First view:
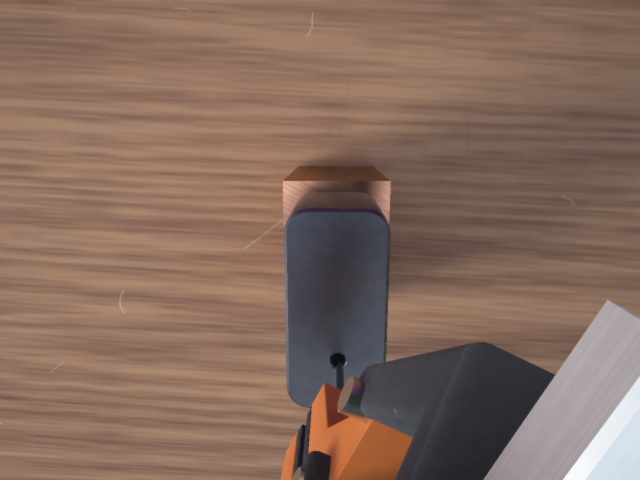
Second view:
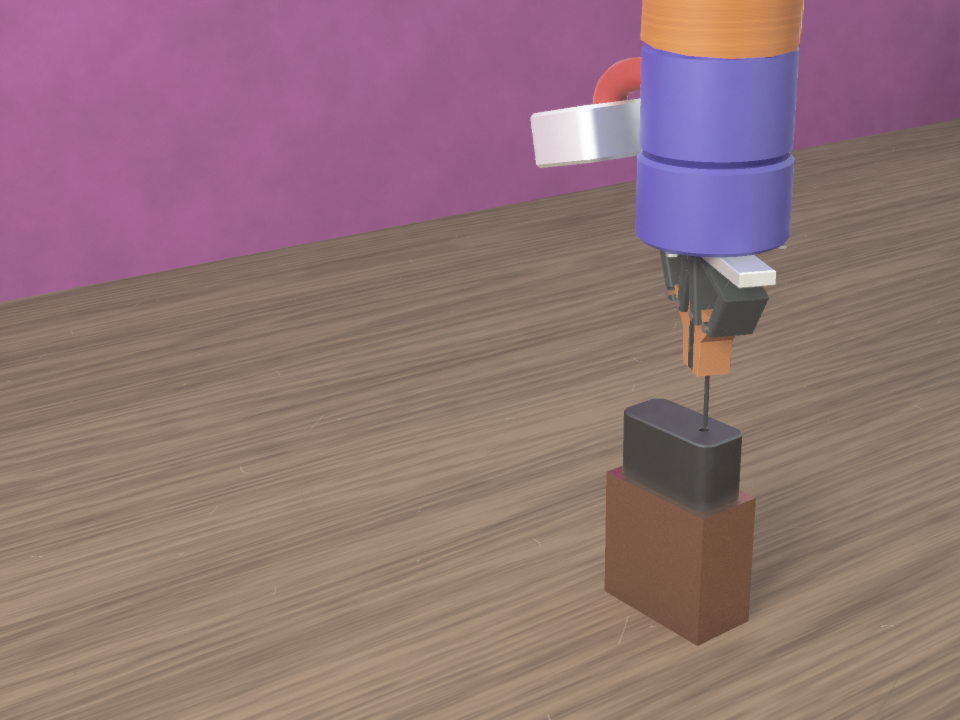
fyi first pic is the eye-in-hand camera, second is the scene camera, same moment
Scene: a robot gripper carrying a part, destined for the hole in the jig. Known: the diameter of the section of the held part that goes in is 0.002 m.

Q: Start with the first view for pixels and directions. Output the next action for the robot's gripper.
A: It's lined up and straight, so push it straight in.
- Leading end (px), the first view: (339, 362)
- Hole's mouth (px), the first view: (338, 361)
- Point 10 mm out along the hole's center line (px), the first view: (338, 382)
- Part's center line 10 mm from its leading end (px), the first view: (339, 384)
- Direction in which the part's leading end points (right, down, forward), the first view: [0.03, -0.23, 0.97]
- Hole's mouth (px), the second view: (703, 429)
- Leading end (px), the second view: (705, 429)
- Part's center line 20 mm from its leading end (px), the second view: (707, 385)
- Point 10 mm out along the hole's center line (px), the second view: (704, 407)
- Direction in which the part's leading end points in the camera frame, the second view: [0.02, 0.93, 0.36]
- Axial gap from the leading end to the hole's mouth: 0.02 cm
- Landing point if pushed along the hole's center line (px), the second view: (705, 429)
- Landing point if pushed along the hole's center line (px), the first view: (339, 362)
